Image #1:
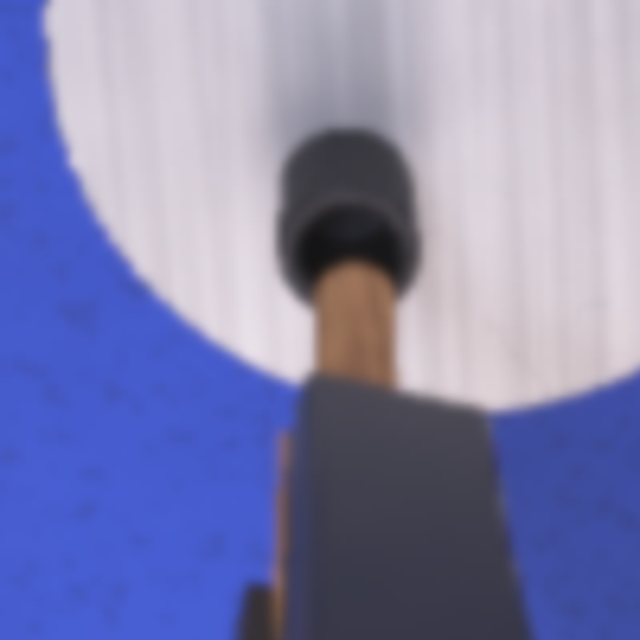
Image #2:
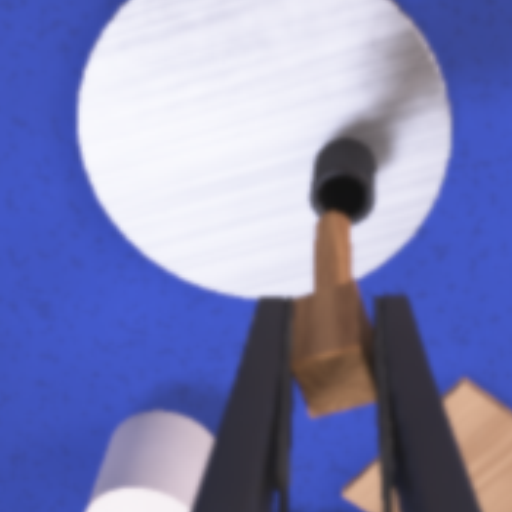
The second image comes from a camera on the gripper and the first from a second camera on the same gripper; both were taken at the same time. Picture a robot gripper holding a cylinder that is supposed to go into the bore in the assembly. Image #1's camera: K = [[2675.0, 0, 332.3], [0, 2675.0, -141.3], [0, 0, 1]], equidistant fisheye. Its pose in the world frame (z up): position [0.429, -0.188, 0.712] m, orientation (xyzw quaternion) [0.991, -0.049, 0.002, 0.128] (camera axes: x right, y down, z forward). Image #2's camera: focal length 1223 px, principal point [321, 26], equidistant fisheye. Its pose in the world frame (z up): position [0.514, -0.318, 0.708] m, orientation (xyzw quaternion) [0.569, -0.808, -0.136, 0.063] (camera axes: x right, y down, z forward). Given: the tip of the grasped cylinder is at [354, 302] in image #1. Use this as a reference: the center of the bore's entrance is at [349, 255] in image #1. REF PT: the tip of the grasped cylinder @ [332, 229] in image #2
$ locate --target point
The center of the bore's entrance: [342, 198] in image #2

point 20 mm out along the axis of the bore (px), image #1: [355, 354]
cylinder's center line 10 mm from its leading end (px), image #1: [355, 359]
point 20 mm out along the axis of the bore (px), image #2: [337, 247]
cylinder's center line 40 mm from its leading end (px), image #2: [334, 350]
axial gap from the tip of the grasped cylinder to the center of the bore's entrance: 12.6 mm
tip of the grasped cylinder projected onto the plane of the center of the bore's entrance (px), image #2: [335, 199]
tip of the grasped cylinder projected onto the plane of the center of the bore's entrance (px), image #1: [351, 242]
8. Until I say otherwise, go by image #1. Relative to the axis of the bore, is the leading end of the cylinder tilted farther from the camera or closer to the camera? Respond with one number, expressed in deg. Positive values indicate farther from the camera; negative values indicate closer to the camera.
-3
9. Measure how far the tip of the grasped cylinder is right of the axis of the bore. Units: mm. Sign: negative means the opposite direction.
0.2
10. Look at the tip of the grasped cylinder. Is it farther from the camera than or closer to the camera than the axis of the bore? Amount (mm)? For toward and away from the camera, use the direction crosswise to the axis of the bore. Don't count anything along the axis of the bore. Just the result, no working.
closer, 1.2 mm
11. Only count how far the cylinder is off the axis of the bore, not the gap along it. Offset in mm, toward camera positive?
1.2 mm
